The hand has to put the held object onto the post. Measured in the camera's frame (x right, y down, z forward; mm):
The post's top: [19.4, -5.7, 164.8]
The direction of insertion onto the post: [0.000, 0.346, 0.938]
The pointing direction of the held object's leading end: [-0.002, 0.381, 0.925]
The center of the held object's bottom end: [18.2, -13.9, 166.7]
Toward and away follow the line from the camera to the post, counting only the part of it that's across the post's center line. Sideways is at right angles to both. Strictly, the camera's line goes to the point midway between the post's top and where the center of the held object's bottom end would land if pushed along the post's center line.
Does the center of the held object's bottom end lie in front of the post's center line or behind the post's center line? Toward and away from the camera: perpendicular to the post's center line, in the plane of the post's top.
behind
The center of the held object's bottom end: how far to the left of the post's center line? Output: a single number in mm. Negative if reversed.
3.4
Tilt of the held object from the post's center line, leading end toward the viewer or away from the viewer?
toward
